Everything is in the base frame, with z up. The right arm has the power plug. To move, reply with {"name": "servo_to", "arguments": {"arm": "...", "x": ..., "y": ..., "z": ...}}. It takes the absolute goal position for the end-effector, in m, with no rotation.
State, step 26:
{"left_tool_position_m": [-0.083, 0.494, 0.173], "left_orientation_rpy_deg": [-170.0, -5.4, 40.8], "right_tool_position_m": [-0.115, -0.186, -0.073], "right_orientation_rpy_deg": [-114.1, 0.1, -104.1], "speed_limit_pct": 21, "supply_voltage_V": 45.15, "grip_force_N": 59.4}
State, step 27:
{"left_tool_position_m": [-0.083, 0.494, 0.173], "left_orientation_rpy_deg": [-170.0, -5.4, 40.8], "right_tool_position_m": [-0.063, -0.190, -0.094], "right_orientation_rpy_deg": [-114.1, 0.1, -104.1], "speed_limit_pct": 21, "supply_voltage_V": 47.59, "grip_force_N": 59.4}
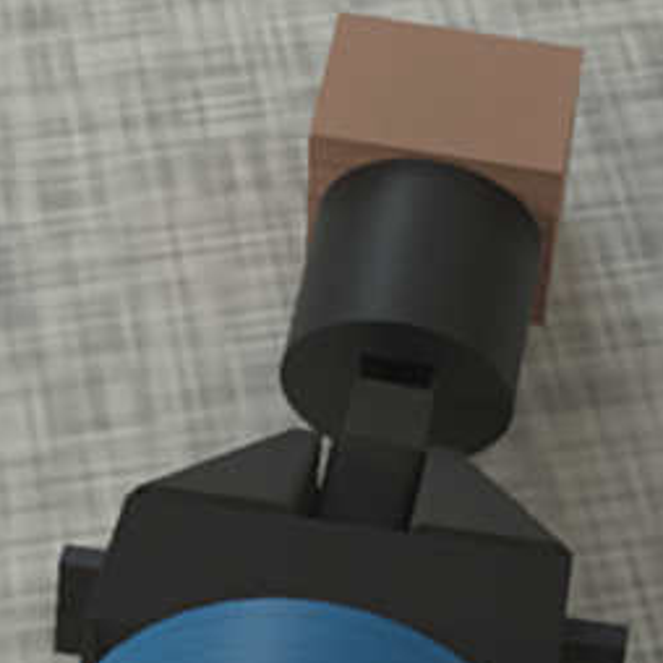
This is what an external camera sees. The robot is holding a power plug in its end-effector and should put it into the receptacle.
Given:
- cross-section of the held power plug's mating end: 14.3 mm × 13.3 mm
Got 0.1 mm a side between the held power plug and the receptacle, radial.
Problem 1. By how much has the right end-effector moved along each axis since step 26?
[0.052, -0.004, -0.021]
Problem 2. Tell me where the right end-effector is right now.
[-0.063, -0.190, -0.094]
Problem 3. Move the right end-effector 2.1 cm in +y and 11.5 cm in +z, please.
{"name": "servo_to", "arguments": {"arm": "right", "x": -0.063, "y": -0.169, "z": 0.021}}
